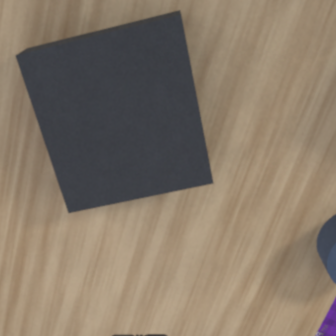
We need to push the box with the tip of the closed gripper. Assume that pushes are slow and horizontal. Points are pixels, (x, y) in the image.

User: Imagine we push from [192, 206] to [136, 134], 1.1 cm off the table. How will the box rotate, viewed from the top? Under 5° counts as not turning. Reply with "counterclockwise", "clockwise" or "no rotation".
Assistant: no rotation

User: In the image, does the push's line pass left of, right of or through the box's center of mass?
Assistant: Through it

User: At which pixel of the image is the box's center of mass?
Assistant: [121, 116]

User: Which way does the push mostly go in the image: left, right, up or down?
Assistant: up
